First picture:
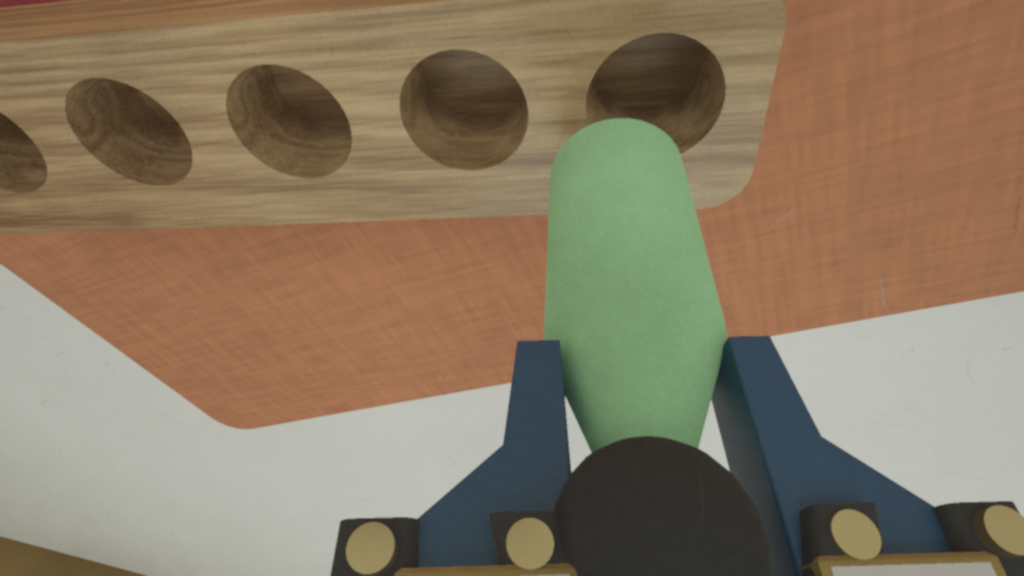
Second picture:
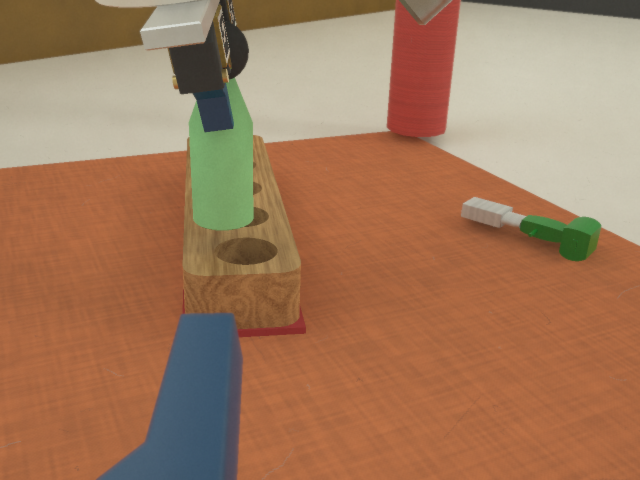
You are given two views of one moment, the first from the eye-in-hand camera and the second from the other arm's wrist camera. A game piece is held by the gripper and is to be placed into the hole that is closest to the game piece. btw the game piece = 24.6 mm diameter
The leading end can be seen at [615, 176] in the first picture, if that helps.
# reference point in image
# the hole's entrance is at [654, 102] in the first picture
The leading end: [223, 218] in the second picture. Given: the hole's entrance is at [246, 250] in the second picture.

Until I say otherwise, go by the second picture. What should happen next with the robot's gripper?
Move the game piece 9.0 mm right and 7.3 mm towards the camera. Then guide it straight in.
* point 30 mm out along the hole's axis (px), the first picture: [673, 194]
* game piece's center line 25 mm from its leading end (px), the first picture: [624, 266]
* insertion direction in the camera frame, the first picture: [0.08, -0.70, 0.71]
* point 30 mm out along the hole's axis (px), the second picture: [245, 181]
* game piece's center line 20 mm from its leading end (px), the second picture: [222, 172]
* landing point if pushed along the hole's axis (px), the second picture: [224, 243]
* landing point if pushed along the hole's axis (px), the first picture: [612, 145]
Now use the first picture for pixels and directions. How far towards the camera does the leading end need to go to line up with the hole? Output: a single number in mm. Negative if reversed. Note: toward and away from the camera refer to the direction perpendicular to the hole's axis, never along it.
7.3
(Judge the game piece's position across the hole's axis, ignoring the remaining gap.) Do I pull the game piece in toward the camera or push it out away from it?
Pull it in toward the camera, 7.3 mm.
